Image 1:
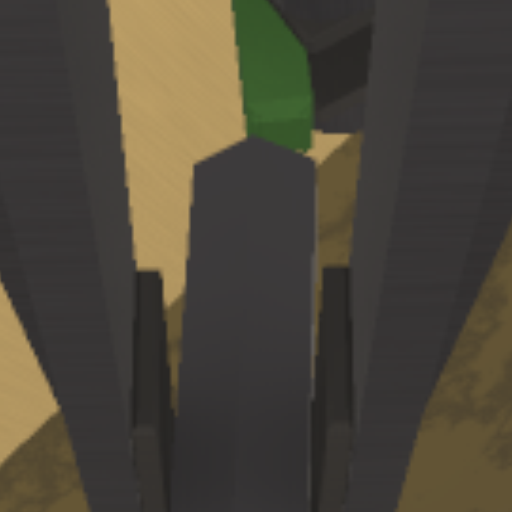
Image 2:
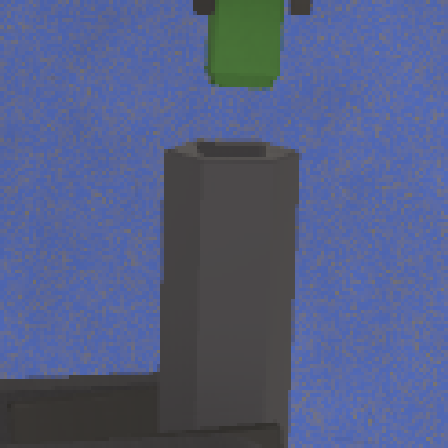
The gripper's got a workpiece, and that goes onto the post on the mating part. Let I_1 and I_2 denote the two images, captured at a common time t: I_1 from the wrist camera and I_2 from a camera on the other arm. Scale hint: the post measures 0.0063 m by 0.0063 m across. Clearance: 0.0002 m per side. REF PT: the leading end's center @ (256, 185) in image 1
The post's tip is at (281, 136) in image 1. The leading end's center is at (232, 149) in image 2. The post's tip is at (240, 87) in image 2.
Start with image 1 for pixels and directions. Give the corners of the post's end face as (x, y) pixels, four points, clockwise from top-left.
(253, 117), (308, 111), (308, 155), (254, 161)

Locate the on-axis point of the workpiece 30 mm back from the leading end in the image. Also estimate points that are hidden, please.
(243, 459)

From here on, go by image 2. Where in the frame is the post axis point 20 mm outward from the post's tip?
(226, 300)

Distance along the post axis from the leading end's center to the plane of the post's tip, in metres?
0.0060 m

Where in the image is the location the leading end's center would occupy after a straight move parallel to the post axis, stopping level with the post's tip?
(236, 87)

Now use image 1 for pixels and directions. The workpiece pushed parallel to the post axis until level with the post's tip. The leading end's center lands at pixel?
(251, 139)

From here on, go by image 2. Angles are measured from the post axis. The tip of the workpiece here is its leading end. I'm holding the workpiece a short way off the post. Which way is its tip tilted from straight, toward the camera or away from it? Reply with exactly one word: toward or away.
toward

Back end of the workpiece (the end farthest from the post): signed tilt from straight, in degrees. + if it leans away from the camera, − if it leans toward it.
7°

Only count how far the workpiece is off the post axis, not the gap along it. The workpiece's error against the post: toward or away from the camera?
Away

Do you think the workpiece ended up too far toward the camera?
No

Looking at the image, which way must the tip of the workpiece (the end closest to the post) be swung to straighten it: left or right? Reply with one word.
right

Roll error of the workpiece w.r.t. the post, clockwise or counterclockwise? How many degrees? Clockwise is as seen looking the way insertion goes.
Counterclockwise, 1 deg
